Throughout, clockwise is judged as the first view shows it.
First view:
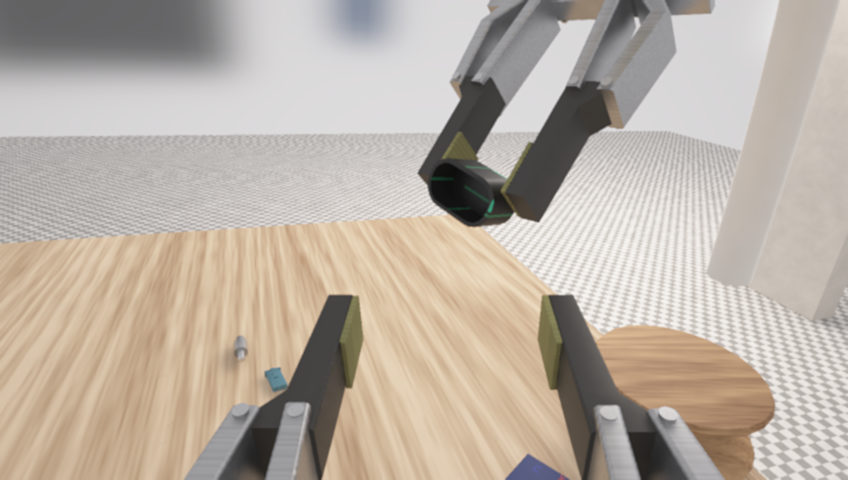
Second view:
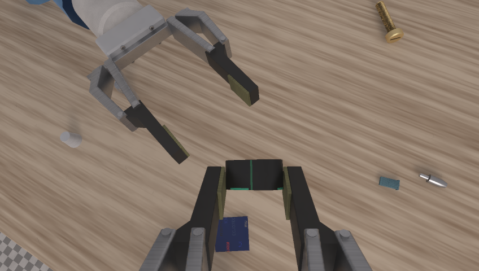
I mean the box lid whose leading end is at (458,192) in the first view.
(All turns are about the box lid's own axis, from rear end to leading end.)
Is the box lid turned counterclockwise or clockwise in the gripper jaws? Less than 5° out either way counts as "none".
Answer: clockwise
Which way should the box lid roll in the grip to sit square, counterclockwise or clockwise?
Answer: counterclockwise
